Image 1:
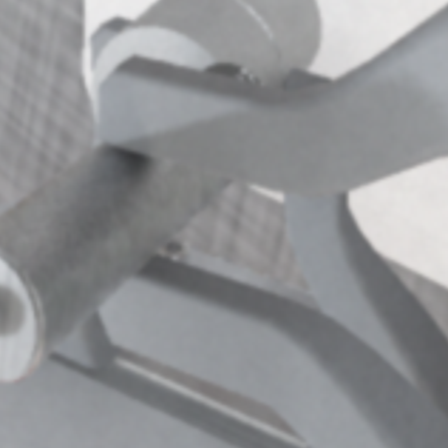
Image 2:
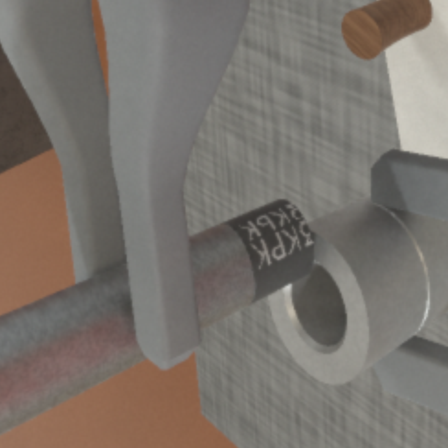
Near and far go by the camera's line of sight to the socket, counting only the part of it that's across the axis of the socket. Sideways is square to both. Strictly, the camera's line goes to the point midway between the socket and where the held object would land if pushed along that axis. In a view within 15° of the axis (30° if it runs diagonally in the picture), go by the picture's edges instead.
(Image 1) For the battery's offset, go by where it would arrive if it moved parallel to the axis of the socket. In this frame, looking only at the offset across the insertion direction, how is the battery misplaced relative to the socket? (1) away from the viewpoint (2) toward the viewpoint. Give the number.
2
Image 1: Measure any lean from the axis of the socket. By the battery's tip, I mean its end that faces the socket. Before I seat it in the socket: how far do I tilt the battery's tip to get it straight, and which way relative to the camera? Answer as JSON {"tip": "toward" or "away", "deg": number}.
{"tip": "toward", "deg": 3}
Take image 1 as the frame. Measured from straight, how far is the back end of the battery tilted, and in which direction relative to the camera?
3°, toward the camera
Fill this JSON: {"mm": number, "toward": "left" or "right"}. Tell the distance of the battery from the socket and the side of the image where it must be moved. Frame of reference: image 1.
{"mm": 5.4, "toward": "left"}
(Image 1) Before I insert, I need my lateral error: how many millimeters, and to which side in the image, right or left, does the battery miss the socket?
5.4 mm, right
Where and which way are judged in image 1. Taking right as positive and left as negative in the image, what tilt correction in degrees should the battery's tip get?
-7°
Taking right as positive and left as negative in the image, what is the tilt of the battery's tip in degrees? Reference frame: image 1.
7°
